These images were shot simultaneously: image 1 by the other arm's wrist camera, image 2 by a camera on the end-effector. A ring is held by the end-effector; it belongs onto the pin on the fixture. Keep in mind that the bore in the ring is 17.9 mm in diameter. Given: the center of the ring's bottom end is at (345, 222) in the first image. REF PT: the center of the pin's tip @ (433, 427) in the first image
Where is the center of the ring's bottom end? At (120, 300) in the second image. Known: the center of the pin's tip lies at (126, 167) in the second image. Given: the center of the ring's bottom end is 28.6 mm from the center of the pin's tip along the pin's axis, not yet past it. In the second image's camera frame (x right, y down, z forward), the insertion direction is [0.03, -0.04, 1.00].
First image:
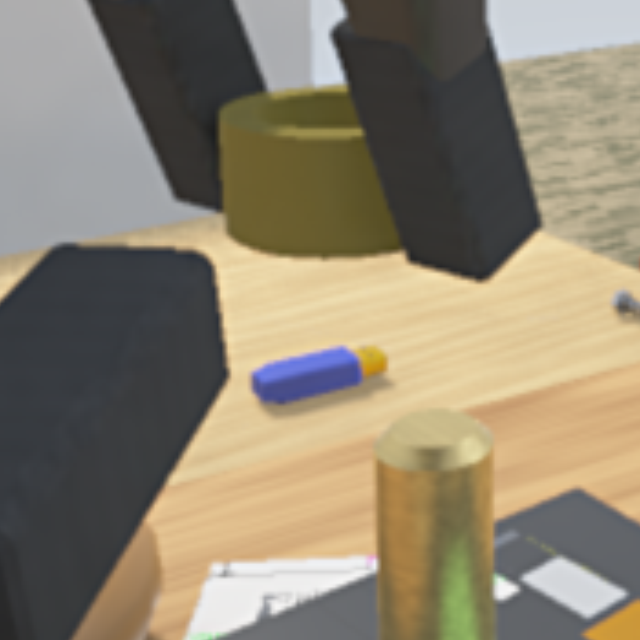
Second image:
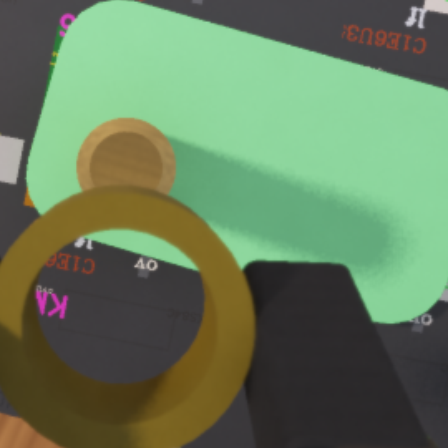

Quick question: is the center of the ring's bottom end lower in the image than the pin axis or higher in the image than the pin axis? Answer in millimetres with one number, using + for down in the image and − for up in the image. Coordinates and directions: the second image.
12.9

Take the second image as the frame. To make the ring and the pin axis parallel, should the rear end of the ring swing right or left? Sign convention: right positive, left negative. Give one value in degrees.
0

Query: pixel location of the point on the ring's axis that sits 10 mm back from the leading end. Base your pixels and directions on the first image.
(342, 131)

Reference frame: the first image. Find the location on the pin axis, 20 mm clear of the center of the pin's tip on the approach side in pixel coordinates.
(431, 267)

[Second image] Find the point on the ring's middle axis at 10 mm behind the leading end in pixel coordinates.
(119, 321)

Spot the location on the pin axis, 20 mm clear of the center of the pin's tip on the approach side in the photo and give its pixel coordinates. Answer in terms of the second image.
(126, 174)

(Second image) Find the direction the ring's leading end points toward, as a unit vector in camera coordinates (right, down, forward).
[0.03, -0.04, 1.00]

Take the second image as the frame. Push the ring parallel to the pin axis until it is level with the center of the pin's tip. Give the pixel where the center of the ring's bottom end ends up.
(121, 259)

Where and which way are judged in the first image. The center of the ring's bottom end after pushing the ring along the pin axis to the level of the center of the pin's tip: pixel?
(353, 469)
